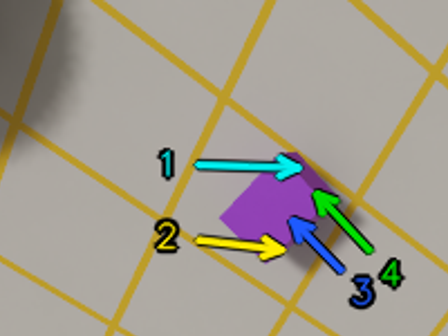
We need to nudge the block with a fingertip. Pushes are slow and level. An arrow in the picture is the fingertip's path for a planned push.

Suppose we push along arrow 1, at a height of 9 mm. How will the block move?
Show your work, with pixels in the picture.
The push goes from (198, 164) to (297, 168).
In the picture, it goes mostly right.
The center of mass is at (281, 207).
The push's line passes above the center of mass.
Pushing right, above the center of mass, turns it clockwise.
Answer: It slides, and turns clockwise by about 30° (seen from above).
